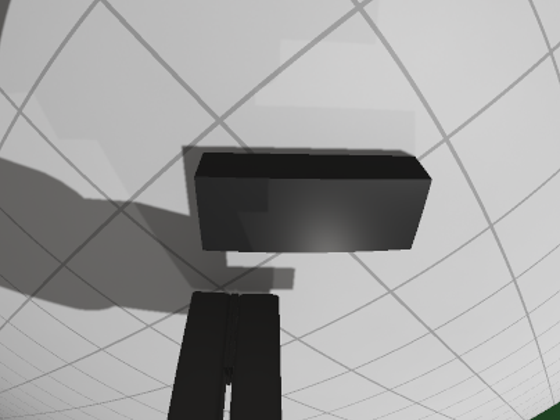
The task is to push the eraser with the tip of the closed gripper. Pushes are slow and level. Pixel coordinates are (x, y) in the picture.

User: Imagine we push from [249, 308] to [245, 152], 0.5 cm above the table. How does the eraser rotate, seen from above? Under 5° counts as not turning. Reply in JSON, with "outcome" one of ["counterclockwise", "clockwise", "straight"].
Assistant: {"outcome": "clockwise"}
